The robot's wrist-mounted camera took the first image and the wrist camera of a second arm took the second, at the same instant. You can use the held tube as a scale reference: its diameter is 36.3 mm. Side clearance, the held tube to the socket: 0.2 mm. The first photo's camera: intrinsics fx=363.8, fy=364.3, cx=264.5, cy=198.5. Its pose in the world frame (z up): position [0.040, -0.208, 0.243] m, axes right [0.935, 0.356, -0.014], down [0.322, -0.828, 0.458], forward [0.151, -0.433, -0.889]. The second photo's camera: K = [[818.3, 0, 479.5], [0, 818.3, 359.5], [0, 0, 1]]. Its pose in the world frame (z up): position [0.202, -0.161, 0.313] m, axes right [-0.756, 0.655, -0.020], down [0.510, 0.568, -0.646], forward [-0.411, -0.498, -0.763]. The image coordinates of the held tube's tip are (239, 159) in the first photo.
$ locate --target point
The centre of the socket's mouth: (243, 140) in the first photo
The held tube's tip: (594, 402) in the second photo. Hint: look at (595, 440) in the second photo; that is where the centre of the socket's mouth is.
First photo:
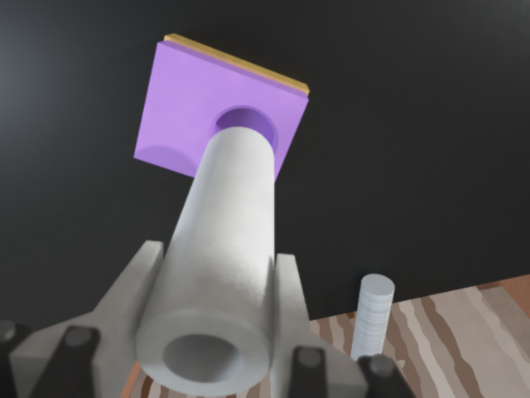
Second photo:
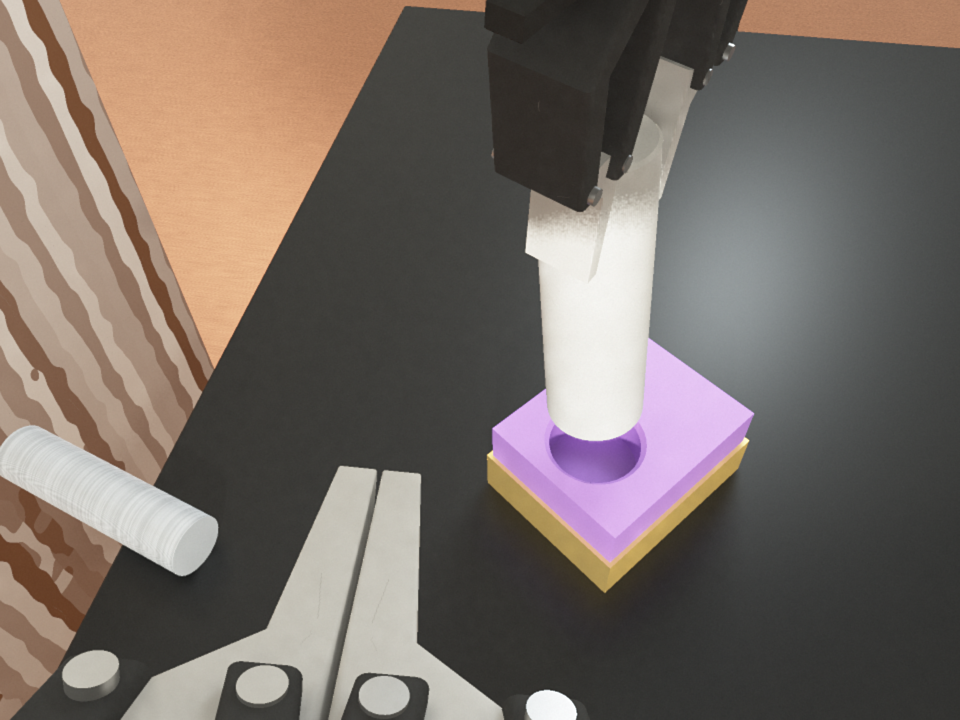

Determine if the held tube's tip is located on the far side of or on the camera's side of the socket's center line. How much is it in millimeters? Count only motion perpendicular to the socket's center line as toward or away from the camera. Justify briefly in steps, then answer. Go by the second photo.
The second photo: tip at (594, 402), socket at (595, 440)
The first photo: tip at (239, 159), socket at (243, 140)
Let g be the gap along the axis, d the offset away from the second photo's camera, and s the offset to the right in the second photo
s ≈ -2.4 mm
In the second photo it looks 14.2 mm out along the axis: 0.58 g + 0.82 d + 0.01 s = 14.2
In the first photo it looks 0.2 mm across the axis (right is positive): -0.87 d - 0.49 s = 0.2
Solving: g = 22.9 mm, d = 1.1 mm
Final answer: far side, 1.1 mm

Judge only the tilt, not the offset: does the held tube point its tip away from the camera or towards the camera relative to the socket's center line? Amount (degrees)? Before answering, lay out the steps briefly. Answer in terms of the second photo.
Tip at (594, 402)
50 mm back along its center line: (595, 306)
If it were straight, that would be at (607, 311)
The difference has a component of 3.5 px away from the camera
At about 2.15 px/mm, that's 3.5 / 2.15 = 1.6 mm
Its rear end leans asin(1.6 / 50) = 2° that way, so its tip points towards the camera
Final answer: towards, 2 degrees

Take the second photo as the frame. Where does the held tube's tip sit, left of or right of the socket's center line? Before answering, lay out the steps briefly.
Tip at (594, 402), socket at (595, 440)
Gap along the axis ≈ 23.1 mm
Pushed straight in, it lands at (589, 437)
Its miss has a component of 6.1 px left
Scale that way ≈ 2.53 px/mm
Offset = 6.1 / 2.53 = 2.4 mm
Final answer: left

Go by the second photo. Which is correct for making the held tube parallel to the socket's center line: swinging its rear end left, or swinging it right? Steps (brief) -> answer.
Tip at (594, 402)
50 mm back along its center line: (595, 306)
If it were straight, that would be at (607, 311)
The difference has a component of 12.9 px left
At about 3.02 px/mm, that's 12.9 / 3.02 = 4.3 mm
Its rear end leans asin(4.3 / 50) = 5° that way, so its tip points right
Final answer: right
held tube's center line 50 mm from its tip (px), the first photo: (229, 214)
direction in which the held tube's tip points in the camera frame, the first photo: [0.02, -0.54, 0.84]
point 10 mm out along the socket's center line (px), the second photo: (597, 426)
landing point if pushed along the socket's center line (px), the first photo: (242, 145)
